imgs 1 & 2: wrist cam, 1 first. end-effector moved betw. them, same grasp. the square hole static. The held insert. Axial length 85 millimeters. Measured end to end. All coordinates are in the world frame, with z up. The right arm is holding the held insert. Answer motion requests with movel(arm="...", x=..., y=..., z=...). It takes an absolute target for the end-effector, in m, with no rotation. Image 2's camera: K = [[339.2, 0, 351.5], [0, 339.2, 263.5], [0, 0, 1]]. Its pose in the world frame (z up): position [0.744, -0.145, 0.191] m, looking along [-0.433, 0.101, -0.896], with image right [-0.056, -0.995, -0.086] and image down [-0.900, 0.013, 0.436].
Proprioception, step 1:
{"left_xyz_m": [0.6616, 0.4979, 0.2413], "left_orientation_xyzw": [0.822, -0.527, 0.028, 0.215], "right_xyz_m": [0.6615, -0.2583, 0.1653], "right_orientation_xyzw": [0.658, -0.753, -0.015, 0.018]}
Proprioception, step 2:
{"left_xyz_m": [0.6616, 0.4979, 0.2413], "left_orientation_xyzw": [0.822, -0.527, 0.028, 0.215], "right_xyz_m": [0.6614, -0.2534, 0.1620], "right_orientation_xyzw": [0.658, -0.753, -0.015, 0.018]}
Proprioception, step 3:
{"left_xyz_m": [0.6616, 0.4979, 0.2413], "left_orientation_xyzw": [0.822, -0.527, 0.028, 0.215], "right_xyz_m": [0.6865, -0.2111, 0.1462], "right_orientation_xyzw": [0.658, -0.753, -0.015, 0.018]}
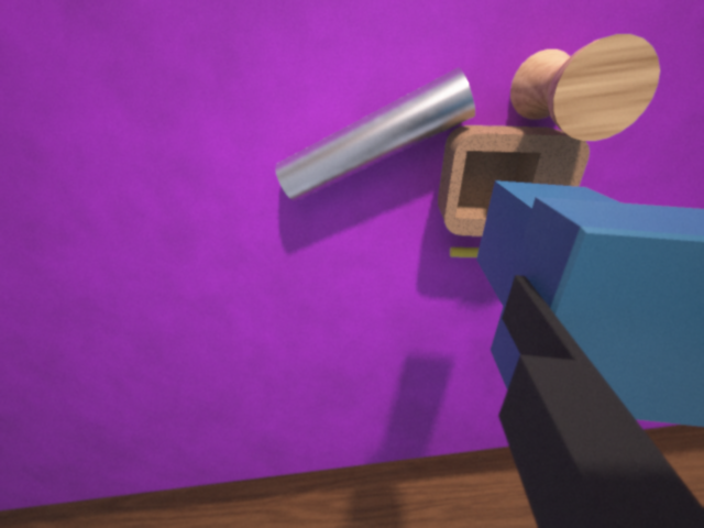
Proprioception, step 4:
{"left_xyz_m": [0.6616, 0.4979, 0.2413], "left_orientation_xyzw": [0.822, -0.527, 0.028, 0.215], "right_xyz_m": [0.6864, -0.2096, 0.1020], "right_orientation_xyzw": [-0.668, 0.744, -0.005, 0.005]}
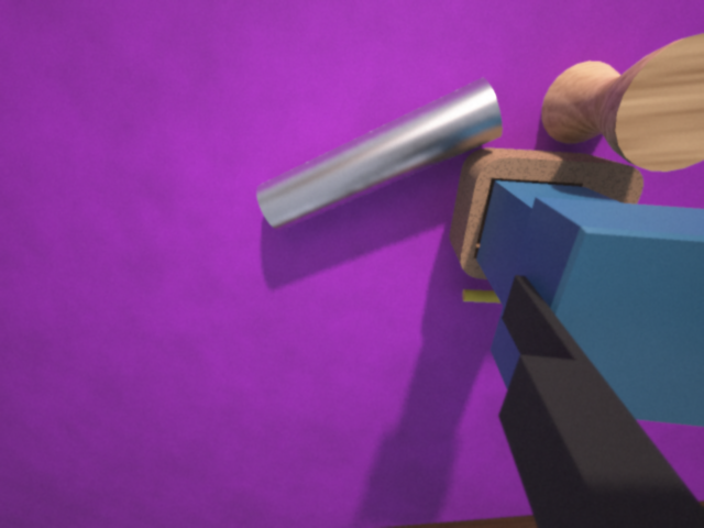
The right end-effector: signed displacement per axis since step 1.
[0.0249, 0.0487, -0.0633]
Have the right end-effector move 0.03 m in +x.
movel(arm="right", x=0.7164, y=-0.2096, z=0.1020)
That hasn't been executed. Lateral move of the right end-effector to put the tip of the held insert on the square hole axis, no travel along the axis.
movel(arm="right", x=0.6865, y=-0.2096, z=0.1020)
